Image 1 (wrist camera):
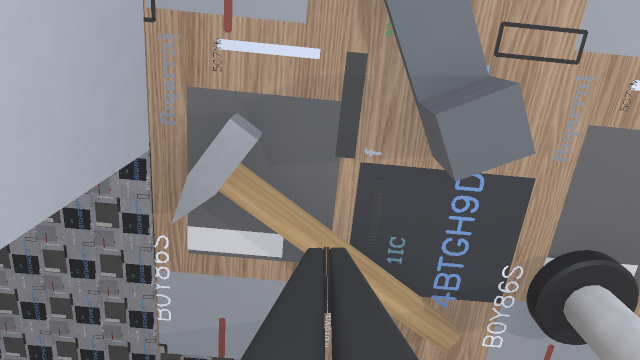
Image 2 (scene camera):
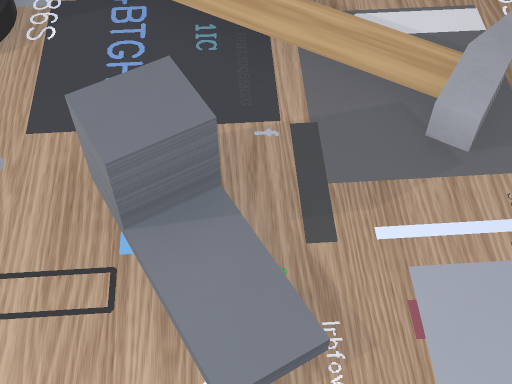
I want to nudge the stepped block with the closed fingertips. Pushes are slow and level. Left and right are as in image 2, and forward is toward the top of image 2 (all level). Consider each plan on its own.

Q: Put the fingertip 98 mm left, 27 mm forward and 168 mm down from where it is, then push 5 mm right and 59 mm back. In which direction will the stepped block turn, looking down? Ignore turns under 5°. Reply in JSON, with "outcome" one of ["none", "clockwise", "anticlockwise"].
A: {"outcome": "none"}

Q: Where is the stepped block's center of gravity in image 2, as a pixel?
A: [167, 186]

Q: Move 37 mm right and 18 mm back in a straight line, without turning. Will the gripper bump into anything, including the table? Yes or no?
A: No

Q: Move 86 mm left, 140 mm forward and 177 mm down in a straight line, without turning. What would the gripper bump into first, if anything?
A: The hammer

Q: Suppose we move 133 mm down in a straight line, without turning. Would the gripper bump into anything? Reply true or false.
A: false
